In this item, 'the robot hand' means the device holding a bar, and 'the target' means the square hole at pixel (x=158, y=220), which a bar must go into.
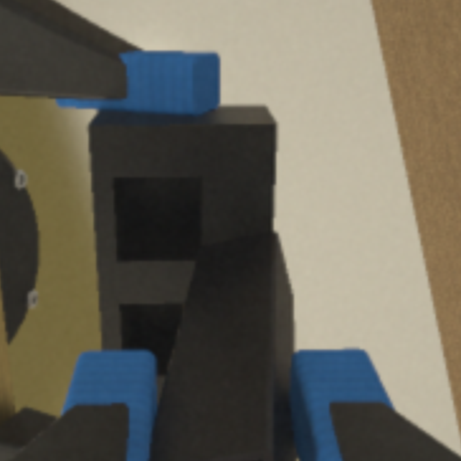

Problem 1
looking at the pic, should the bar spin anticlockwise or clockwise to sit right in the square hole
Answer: clockwise
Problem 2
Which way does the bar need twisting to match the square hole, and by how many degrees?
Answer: Clockwise, 15°
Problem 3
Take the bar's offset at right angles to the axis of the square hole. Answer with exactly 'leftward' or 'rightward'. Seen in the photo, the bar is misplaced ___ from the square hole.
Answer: rightward
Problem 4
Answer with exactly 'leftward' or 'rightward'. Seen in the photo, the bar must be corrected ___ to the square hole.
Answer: leftward
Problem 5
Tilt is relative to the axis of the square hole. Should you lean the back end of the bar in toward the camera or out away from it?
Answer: toward
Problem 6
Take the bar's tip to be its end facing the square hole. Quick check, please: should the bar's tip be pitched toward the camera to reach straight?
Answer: No
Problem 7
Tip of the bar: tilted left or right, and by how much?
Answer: Right by 7°
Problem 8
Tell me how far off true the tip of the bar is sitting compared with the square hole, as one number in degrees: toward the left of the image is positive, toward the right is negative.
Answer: -7°
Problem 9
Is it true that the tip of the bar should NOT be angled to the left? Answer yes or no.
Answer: no
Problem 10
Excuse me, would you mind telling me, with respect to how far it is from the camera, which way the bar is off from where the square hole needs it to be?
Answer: Too far from the camera
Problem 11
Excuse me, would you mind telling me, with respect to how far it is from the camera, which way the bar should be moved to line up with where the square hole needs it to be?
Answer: Nearer the camera
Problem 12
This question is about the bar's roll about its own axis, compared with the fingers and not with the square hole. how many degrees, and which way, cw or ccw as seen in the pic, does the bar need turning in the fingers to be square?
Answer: 15° cw
